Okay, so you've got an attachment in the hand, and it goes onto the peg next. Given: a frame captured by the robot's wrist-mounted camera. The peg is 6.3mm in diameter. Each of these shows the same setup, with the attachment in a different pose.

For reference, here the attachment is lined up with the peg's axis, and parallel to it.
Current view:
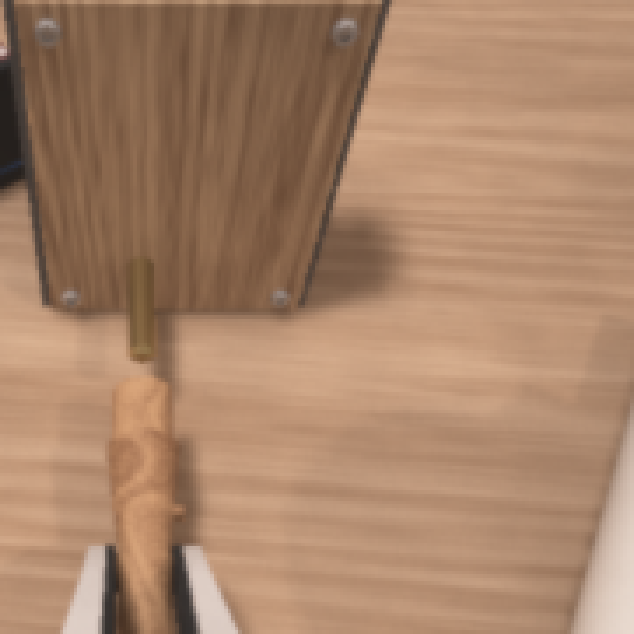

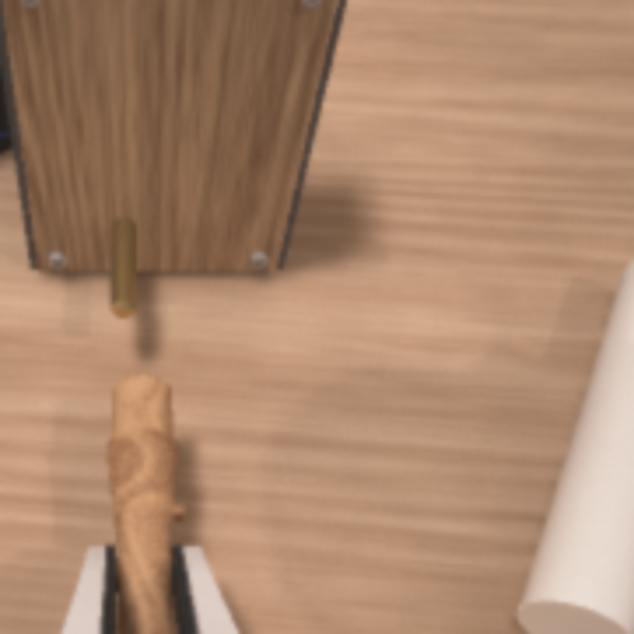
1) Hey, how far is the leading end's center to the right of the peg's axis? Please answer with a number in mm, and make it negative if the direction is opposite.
4.0
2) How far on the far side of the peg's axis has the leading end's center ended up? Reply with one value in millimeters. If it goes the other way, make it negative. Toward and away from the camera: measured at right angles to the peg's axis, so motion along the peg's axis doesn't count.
-1.5
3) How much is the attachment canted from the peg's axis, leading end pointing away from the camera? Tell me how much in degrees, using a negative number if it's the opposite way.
0
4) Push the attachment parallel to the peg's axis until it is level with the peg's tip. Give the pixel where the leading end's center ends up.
[140, 309]

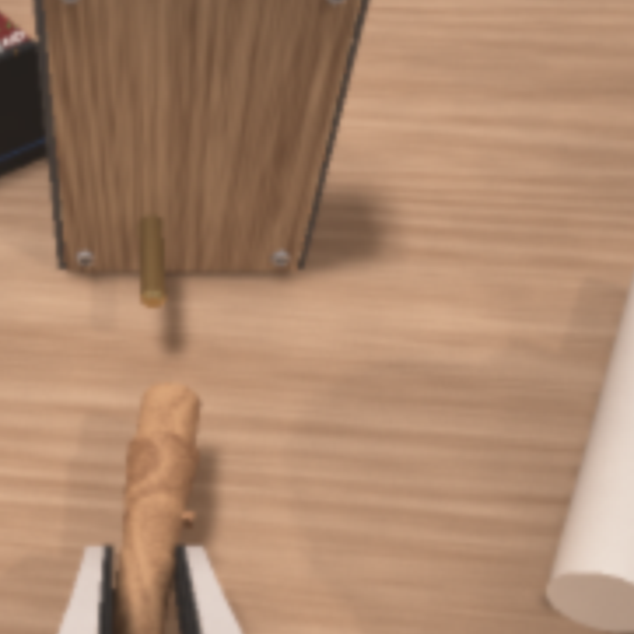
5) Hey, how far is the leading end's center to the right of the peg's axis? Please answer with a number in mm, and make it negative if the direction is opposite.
3.6
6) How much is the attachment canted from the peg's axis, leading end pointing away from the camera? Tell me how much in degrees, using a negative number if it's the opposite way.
1
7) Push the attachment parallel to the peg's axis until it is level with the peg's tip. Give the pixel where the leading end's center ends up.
[167, 302]
